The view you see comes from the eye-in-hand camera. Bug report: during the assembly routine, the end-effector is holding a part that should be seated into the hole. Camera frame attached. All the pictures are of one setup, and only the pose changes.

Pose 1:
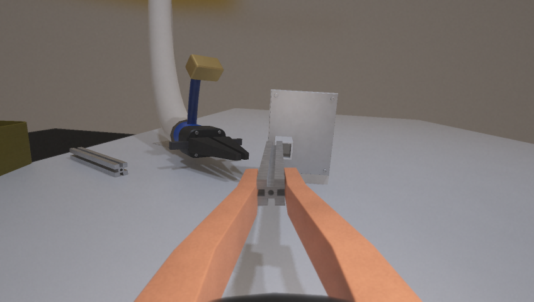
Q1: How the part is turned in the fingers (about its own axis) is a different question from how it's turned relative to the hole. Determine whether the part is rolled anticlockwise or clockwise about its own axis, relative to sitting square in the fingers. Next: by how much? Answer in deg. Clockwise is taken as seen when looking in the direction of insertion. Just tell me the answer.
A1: 0°
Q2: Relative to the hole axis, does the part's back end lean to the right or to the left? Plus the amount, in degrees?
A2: 0°
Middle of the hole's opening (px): (283, 150)
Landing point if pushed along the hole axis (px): (275, 143)
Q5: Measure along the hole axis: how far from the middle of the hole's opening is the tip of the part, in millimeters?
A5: Can't tell exactly from nearly end-on: probably 16 to 45 mm. A side view would settle it.

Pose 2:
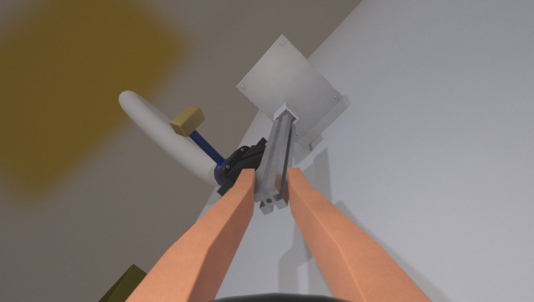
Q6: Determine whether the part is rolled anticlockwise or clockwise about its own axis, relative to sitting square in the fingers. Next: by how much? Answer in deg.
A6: 29° anticlockwise
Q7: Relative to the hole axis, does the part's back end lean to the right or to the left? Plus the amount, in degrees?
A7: 5° left
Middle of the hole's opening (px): (286, 119)
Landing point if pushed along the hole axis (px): (284, 117)
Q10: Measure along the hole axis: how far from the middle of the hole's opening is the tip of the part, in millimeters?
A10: Can't tell exactly from nearly end-on: probably 21 to 50 mm. A side view would settle it.

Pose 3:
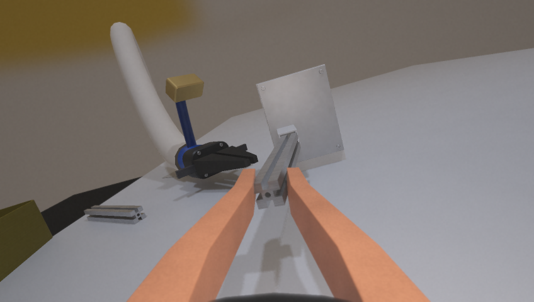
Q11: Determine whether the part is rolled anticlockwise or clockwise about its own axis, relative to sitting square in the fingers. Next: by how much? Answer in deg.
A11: 14° anticlockwise
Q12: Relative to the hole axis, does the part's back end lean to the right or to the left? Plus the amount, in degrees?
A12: 11° left
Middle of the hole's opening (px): (289, 140)
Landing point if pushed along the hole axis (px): (290, 139)
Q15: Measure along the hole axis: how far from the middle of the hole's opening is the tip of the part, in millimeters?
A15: Can't tell exactly from nearly end-on: probably 4 to 32 mm. A side view would settle it.

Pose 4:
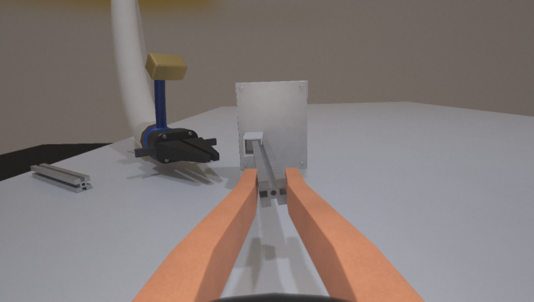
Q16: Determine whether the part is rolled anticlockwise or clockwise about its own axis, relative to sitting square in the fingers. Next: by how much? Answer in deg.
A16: 5° anticlockwise
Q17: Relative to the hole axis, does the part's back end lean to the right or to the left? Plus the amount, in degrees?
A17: 5° right
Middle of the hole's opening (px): (253, 147)
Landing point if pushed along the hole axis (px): (260, 147)
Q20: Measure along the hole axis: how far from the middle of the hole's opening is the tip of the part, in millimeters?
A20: Can't tell exactly from nearly end-on: probably 0 to 24 mm. A side view would settle it.

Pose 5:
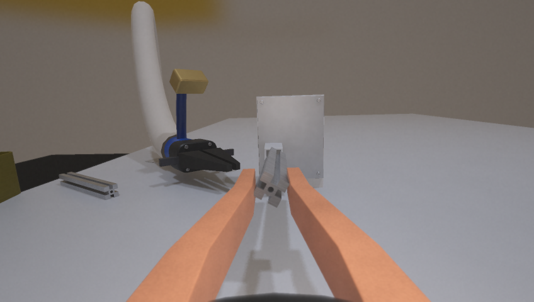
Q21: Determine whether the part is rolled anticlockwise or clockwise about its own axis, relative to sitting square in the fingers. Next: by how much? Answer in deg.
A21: 28° clockwise
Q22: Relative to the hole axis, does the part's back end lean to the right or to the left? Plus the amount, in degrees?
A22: 2° left
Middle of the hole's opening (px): (273, 157)
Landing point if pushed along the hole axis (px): (274, 153)
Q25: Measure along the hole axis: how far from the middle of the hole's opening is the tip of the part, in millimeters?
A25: Can't tell exactly from nearly end-on: probably 10 to 38 mm. A side view would settle it.
